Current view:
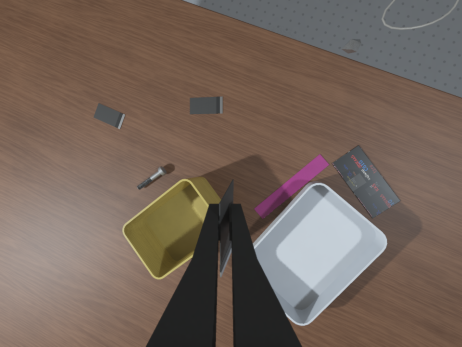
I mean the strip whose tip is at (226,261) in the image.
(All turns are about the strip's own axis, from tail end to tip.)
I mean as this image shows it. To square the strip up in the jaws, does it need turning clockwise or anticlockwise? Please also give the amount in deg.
17° anticlockwise
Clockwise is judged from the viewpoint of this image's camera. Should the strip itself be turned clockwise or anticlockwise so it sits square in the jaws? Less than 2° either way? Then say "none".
anticlockwise
